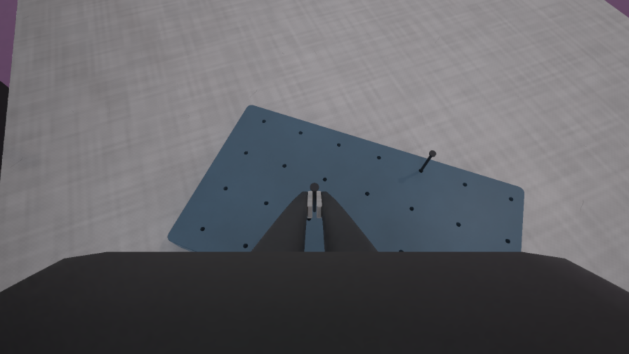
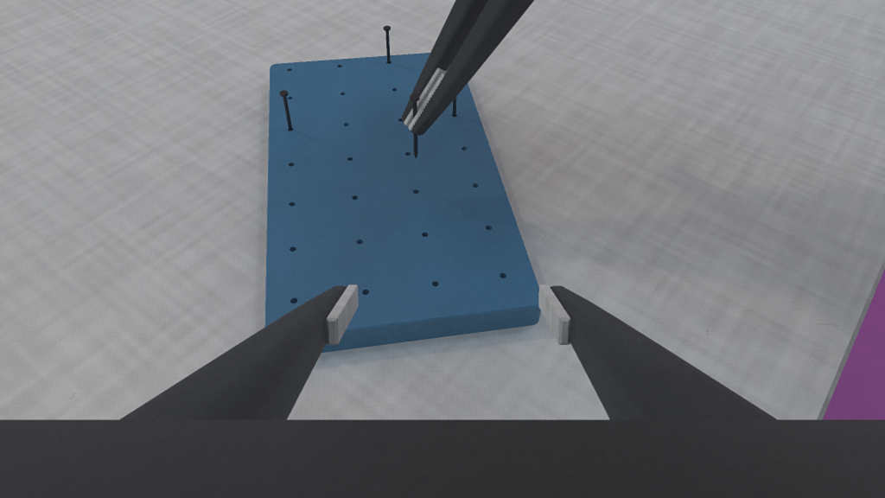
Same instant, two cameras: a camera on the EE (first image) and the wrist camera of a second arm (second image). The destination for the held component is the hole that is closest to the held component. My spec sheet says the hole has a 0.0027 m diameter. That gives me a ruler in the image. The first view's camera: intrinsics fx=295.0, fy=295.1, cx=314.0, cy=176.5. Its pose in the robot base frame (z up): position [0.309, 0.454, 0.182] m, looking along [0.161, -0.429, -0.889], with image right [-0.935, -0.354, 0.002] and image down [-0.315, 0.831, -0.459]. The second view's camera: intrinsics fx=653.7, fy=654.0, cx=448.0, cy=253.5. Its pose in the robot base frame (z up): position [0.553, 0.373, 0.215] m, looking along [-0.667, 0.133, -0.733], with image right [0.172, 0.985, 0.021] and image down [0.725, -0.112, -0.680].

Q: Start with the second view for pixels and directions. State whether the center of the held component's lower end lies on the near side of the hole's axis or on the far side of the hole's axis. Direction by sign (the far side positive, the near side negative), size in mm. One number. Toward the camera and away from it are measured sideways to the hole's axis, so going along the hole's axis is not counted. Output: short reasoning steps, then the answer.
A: The second view: leading end at (415, 158), hole at (416, 191)
The first view: leading end at (314, 212), hole at (308, 218)
Let g be the gap along the axis, d the offset away from the second view's camera, and s the offset to the right in the second view
s ≈ 0.2 mm
In the second view it looks 14.4 mm out along the axis: 0.75 g + 0.67 d = 14.4
In the first view it looks 3.1 mm across the axis (right is positive): 0.86 d - 0.51 s = 3.1
Solving: g = 15.9 mm, d = 3.7 mm
=> 3.7
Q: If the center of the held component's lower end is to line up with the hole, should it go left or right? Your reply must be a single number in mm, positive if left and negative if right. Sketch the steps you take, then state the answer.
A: Leading end at (415, 158), hole at (416, 191)
Gap along the axis ≈ 15.9 mm
Pushed straight in, it lands at (416, 185)
Its miss has a component of 0.5 px right
Scale that way ≈ 2.2 px/mm
Offset = 0.5 / 2.2 = 0.2 mm
=> 0.2
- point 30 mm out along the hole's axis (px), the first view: (308, 198)
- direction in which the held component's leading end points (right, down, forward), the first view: [0.00, 0.46, 0.89]
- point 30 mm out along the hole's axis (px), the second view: (414, 137)
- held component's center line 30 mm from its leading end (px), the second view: (414, 100)
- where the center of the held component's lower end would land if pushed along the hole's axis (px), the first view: (314, 221)
